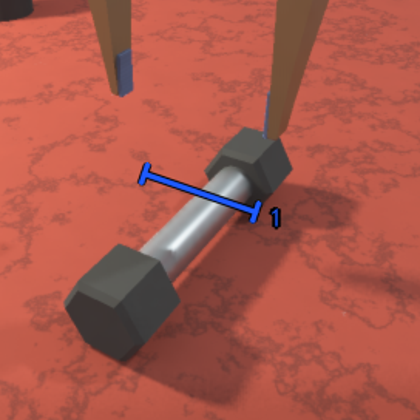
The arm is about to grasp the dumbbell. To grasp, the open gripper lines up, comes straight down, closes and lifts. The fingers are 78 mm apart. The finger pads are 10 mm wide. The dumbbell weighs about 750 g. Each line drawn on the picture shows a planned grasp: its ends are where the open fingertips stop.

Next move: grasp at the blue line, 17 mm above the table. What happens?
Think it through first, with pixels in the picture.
Open fingertips: (144, 173) and (255, 212)
Way in: clear.
The fingers overlap it by 15 mm from their tips.
Width at the pads: 25 mm
Once gripped, the pads press on it about 10° from head-on.
Weight: about 750 g
Center of mass: (194, 226), 34 mm horizontally from the middle of where it's gripped
That's more twist than the pads can resist.
Answer: It swings in the fingers, since they grip too far from its center of mass.
